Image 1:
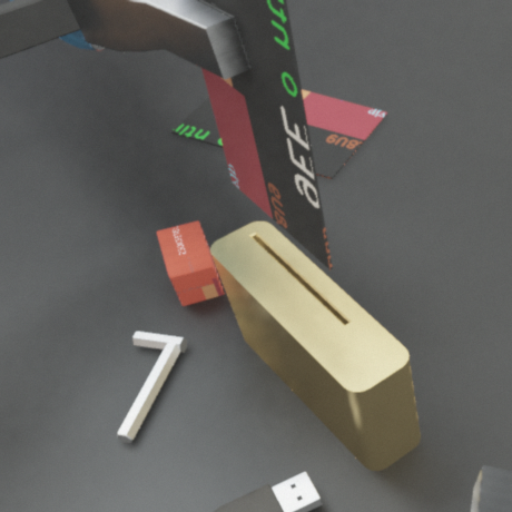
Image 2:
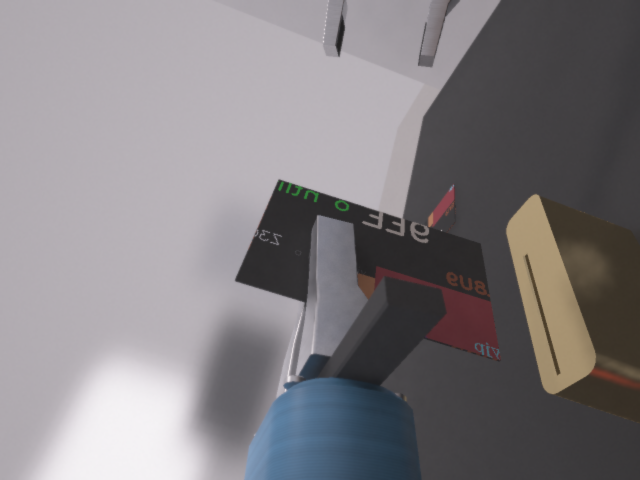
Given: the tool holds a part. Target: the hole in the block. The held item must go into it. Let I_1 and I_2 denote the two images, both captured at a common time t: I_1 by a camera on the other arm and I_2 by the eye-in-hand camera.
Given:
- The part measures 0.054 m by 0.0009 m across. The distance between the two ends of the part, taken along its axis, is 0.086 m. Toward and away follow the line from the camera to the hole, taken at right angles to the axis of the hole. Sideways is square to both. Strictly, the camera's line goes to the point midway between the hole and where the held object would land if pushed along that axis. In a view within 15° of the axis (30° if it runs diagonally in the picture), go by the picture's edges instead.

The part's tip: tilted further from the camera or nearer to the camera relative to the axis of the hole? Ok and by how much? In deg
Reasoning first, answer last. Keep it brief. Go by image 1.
Tip at [280, 224]
50 mm back along its center line: [247, 77]
If it were straight, that would be at [239, 80]
The difference has a component of 1.9 px further from the camera
At about 2.13 px/mm, that's 1.9 / 2.13 = 0.9 mm
Its back end leans asin(0.9 / 50) = 1° that way, so its tip points nearer to the camera
=> nearer, 1°

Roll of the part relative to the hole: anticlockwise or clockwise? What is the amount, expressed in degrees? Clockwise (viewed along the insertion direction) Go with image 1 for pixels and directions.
anticlockwise, 1°

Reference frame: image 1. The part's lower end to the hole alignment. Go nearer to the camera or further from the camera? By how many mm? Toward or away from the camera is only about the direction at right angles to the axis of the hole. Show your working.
Image 1: tip at [280, 224], hole at [298, 276]
Image 2: tip at [489, 294], hole at [538, 306]
Let g be the gap along the axis, d the offset away from image 1's camera, and s the offset to the right in image 1
s ≈ -0.9 mm
In image 1 it looks 16.8 mm out along the axis: 0.73 g + 0.69 d = 16.8
In image 2 it looks 15.9 mm out along the axis: 0.83 g - 0.23 d + 0.51 s = 15.9
Solving: g = 20.5 mm, d = 2.7 mm
=> nearer, 2.7 mm

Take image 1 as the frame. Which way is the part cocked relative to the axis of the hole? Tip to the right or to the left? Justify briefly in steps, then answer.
Tip at [280, 224]
50 mm back along its center line: [247, 77]
If it were straight, that would be at [239, 80]
The difference has a component of 8.4 px to the right
At about 3.89 px/mm, that's 8.4 / 3.89 = 2.2 mm
Its back end leans asin(2.2 / 50) = 3° that way, so its tip points to the left
=> left
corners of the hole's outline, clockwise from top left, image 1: [252, 236], [256, 234], [347, 320], [343, 322]
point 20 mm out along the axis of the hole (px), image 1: [285, 230]
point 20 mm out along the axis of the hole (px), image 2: [489, 288]
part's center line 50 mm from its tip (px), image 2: [357, 253]
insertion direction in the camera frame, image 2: [0.94, 0.33, 0.08]
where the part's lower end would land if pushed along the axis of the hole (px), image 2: [540, 312]
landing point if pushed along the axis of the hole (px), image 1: [294, 271]

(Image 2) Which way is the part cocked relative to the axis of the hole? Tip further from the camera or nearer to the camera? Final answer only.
nearer

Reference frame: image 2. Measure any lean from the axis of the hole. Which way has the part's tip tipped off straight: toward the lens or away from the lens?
Toward the lens, by 2°.

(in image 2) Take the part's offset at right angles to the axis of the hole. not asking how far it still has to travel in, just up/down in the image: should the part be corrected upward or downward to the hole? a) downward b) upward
b

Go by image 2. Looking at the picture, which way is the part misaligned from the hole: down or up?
Down
